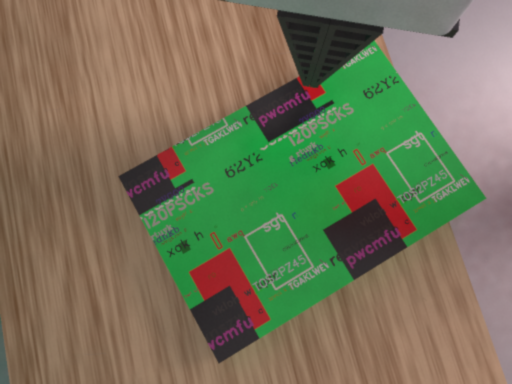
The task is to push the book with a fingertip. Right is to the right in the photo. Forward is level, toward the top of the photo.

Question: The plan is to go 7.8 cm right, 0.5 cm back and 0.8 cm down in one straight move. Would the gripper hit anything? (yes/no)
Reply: no
